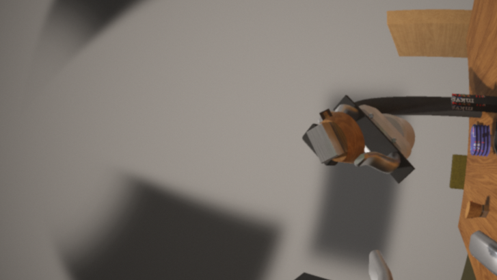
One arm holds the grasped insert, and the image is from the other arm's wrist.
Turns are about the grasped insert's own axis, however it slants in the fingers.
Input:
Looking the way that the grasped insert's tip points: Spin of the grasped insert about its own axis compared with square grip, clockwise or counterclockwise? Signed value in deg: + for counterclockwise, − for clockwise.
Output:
+18
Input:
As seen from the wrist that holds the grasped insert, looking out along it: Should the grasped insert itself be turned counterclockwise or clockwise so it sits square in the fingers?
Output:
clockwise
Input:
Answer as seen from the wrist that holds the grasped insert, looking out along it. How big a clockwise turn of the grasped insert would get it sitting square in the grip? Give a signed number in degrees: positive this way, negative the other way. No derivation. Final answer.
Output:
+18
